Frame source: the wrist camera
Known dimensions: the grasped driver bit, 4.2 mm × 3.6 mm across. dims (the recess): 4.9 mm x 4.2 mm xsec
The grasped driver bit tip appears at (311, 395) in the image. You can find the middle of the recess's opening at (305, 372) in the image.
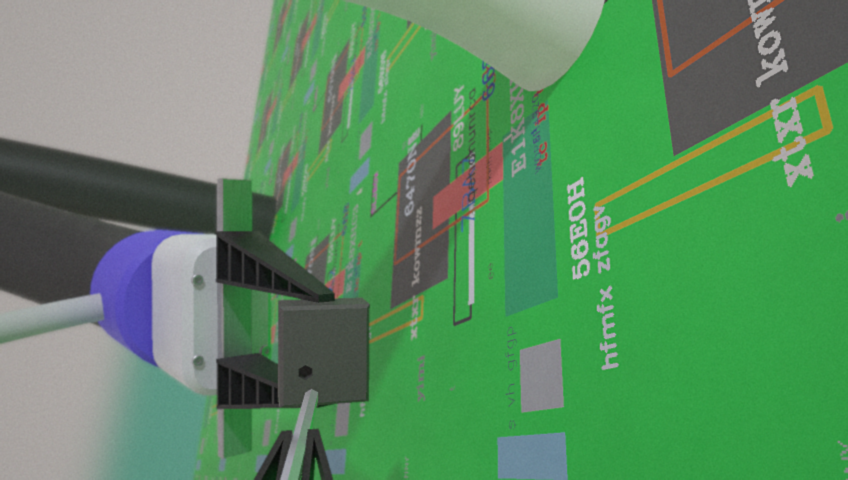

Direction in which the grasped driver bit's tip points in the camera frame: [-0.09, -0.11, 0.99]
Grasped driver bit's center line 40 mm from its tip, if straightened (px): (327, 447)
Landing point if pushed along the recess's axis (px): (307, 381)
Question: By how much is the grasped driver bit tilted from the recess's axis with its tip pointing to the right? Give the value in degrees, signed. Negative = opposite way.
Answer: 11
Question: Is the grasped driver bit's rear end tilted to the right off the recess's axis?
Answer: No
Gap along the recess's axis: 15.2 mm
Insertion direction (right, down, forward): [-0.27, -0.04, 0.96]
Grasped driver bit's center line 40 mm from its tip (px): (295, 461)
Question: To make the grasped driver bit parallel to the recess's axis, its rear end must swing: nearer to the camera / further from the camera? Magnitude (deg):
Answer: Nearer, 1°
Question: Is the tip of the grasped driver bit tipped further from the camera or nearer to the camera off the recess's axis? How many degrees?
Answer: Nearer, 1°
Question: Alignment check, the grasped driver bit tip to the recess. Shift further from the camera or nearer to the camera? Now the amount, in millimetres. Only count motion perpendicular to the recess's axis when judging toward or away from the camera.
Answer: Nearer, 2.9 mm
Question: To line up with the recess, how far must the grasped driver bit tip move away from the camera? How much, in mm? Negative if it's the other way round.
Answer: -2.9
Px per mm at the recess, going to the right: 3.3
